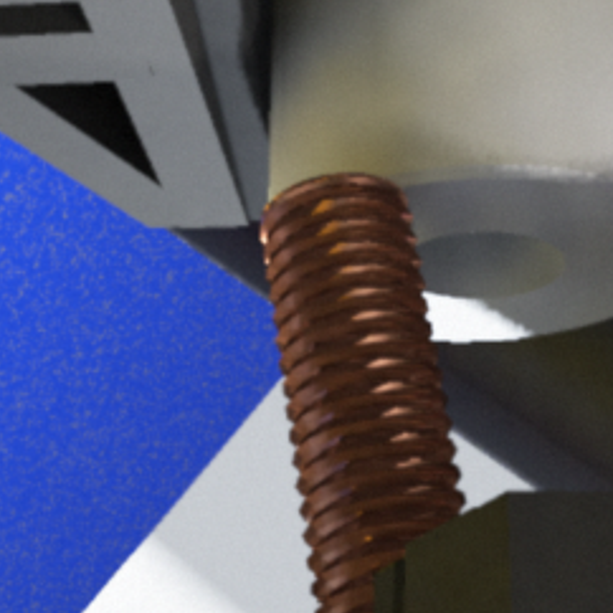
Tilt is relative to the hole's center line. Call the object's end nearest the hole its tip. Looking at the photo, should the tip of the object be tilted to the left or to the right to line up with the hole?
To the right.
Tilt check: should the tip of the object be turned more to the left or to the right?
right
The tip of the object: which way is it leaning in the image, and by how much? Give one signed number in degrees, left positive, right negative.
8°
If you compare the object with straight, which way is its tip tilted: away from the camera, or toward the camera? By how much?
Away from the camera, 5 degrees
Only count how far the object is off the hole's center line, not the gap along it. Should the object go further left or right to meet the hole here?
right
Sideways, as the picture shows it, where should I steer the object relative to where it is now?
Further right
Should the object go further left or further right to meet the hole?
right
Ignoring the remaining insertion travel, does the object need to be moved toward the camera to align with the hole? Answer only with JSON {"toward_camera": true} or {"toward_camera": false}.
{"toward_camera": false}
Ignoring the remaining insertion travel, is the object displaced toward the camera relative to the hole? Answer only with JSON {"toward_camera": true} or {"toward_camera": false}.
{"toward_camera": true}
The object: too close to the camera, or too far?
Too close
